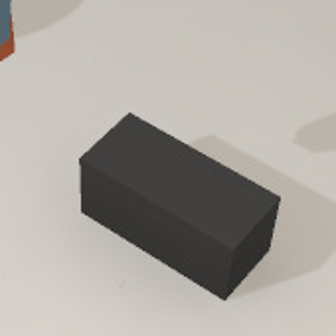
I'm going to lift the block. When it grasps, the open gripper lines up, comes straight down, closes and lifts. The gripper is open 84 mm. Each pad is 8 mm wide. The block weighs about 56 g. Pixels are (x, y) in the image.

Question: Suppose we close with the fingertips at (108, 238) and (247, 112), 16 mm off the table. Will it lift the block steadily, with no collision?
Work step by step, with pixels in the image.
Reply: Way in: clear.
The fingers overlap it by 15 mm from their tips.
Width at the pads: 30 mm
Once gripped, the pads press on it about 5° from head-on.
Weight: about 56 g
Center of mass: (176, 205), 8 mm horizontally from the middle of where it's gripped
The pads can hold that.
Answer: Yes.
